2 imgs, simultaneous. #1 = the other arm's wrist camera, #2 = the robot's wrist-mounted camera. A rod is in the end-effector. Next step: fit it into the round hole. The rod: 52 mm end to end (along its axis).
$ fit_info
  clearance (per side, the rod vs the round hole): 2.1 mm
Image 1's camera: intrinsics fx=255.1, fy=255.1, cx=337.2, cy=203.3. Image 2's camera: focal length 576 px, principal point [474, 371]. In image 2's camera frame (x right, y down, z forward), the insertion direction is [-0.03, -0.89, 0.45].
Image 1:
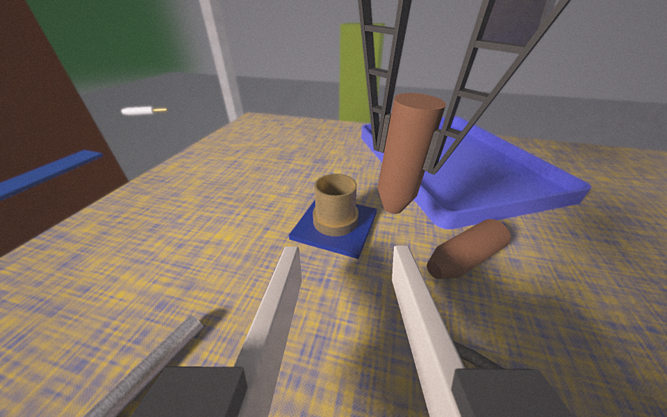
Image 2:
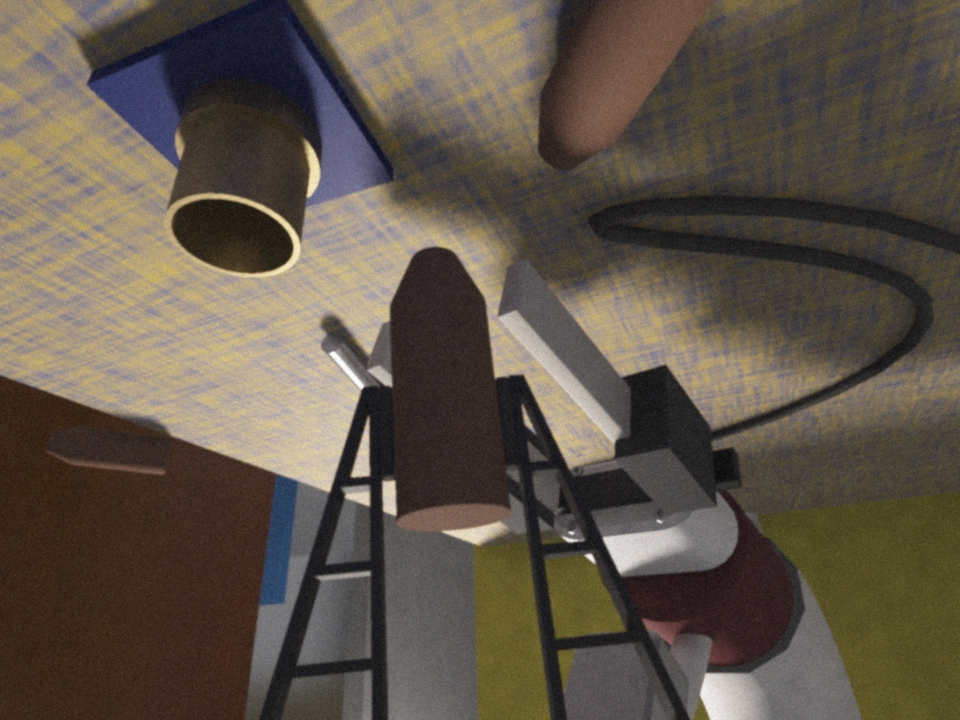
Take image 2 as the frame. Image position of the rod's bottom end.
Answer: [434, 261]
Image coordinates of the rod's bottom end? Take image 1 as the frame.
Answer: [393, 207]
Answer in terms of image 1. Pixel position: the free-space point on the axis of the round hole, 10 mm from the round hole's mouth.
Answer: [335, 169]
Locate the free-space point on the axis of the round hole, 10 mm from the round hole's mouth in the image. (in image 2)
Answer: [226, 280]
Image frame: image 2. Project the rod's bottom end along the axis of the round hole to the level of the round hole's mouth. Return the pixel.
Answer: [434, 244]
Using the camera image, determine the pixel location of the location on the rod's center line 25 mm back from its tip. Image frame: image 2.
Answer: [442, 371]
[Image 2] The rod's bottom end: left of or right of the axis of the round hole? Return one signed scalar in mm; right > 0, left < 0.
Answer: 39.5
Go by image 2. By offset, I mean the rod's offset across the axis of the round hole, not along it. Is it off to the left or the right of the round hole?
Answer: right
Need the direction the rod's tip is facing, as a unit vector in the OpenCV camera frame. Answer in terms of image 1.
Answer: [-0.05, 0.77, 0.64]
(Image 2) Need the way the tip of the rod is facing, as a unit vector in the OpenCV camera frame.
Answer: [-0.09, -0.89, 0.44]
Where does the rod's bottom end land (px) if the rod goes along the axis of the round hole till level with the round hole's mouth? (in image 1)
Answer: [391, 214]
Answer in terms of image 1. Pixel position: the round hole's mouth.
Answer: [335, 184]
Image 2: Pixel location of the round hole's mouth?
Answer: [234, 239]
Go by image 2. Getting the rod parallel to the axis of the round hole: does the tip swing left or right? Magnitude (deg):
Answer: 4 deg right
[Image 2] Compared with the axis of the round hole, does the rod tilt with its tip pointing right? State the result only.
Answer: No
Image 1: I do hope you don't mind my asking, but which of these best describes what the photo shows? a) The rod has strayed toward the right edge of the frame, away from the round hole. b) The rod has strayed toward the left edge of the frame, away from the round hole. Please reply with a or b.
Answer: a
